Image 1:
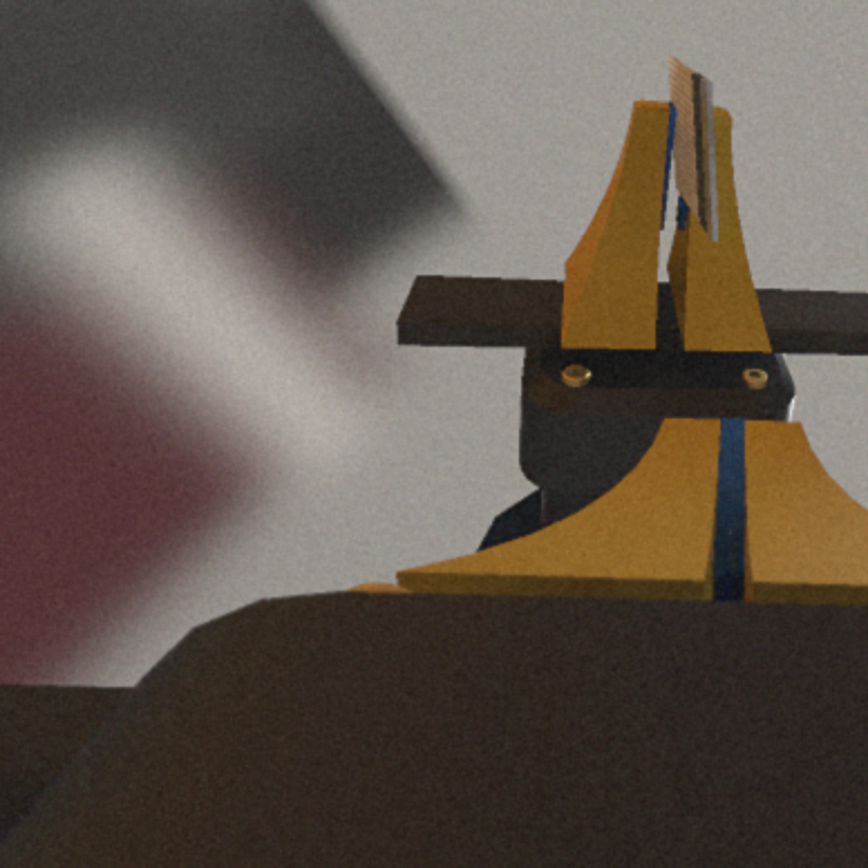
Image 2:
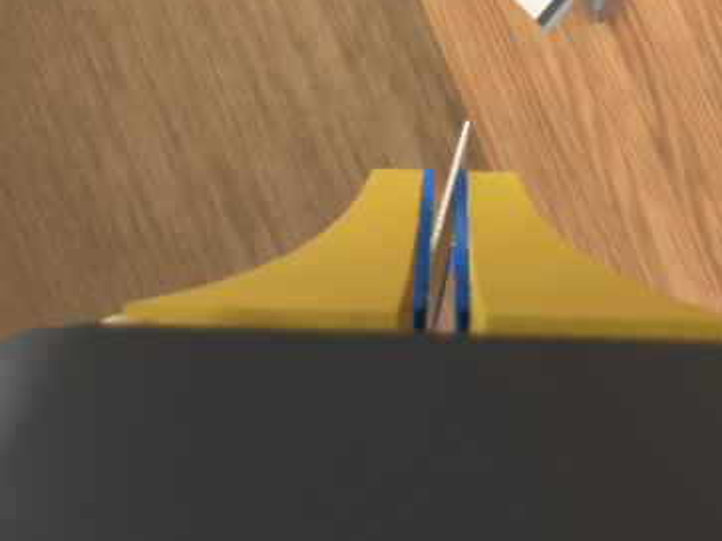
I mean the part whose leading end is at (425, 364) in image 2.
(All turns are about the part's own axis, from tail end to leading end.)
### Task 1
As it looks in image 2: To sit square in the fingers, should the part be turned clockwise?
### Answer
No
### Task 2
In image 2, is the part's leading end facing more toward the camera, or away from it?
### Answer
Away
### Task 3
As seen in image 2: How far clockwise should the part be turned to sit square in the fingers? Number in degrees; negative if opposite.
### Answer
-9
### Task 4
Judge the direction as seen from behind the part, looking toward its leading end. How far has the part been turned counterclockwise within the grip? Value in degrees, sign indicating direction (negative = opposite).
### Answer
-9
